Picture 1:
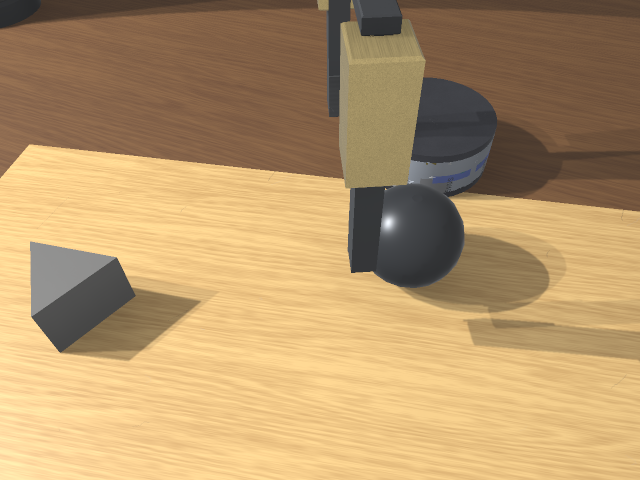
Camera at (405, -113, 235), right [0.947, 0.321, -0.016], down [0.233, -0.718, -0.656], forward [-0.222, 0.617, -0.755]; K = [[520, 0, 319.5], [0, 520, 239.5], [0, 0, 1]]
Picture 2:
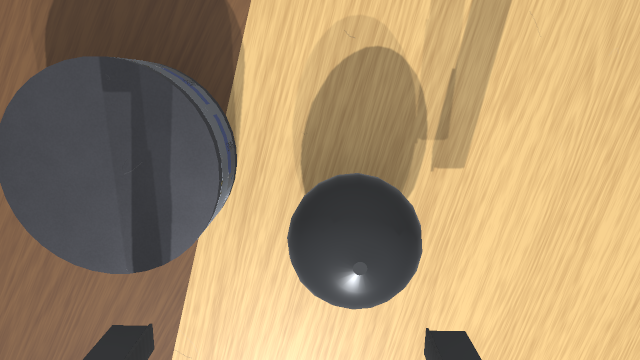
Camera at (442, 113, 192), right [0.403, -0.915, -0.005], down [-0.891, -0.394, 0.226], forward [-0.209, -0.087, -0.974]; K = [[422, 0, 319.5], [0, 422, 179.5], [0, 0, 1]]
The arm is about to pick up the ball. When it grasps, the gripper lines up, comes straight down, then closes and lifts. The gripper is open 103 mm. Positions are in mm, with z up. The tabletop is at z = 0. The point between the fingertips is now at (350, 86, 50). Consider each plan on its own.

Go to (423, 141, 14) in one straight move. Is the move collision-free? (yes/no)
no

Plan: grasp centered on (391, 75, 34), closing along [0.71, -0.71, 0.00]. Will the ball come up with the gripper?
Yes

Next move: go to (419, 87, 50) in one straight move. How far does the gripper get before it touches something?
All the way
